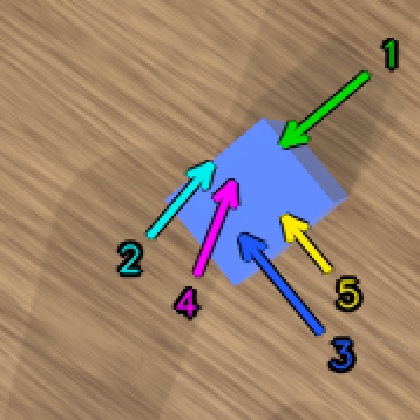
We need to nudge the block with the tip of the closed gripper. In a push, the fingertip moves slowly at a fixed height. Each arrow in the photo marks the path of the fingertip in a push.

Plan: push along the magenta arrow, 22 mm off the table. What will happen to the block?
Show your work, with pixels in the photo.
The push goes from (198, 272) to (232, 184).
In the photo, it goes mostly up.
The center of mass is at (263, 198). Projected to the push's height, it's at (267, 197).
The push's line passes left of the center of mass.
Pushing up, left of the center of mass, turns it clockwise.
Answer: It slides, and turns clockwise by about 40° (seen from above).
